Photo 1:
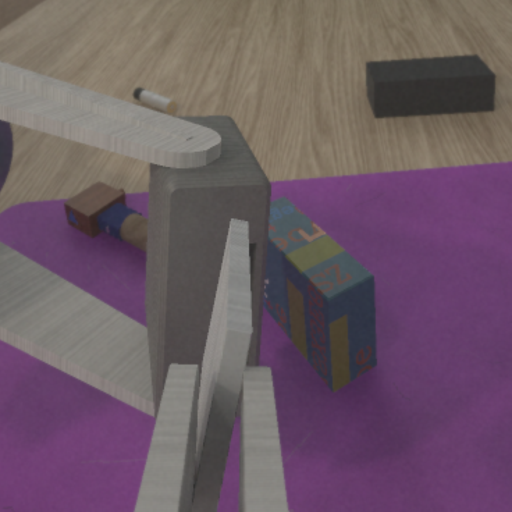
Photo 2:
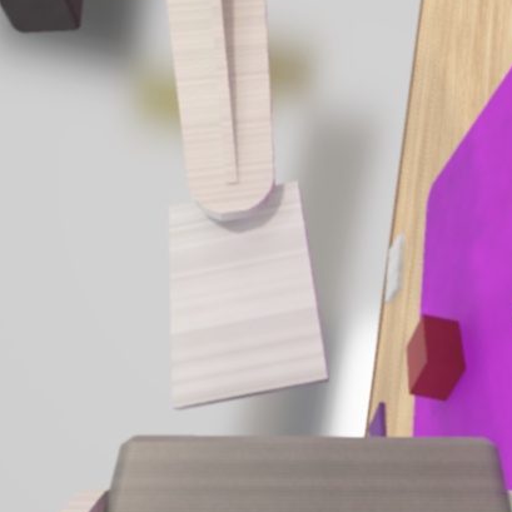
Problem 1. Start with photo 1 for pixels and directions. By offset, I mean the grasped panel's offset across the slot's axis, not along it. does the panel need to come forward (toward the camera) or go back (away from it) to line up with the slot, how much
back, 16 mm

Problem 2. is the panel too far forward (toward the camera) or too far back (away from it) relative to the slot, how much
too far forward, 16 mm

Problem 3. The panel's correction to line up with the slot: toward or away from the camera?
Away

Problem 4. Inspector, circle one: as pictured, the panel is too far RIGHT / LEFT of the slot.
Left

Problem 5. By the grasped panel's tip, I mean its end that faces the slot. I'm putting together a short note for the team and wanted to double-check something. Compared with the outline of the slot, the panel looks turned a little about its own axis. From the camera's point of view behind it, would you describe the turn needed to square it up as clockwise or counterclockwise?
Counterclockwise

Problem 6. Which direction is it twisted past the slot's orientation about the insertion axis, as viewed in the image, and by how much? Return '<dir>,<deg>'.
clockwise,9

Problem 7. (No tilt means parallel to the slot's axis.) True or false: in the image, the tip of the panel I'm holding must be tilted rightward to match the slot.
False

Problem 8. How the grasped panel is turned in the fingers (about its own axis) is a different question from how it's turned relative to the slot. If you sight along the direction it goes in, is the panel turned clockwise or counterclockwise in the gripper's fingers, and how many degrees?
Clockwise, 9 degrees

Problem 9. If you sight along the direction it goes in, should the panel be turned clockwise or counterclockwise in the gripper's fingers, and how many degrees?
Counterclockwise, 9 degrees

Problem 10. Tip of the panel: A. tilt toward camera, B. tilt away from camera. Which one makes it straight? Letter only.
A

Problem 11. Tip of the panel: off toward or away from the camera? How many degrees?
Away, 13°
